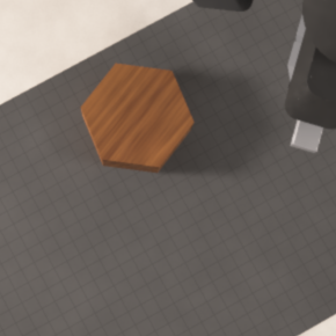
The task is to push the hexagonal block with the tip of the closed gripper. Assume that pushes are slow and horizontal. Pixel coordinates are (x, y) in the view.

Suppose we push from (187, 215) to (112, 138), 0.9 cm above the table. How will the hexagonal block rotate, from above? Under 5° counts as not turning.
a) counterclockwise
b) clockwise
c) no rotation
b
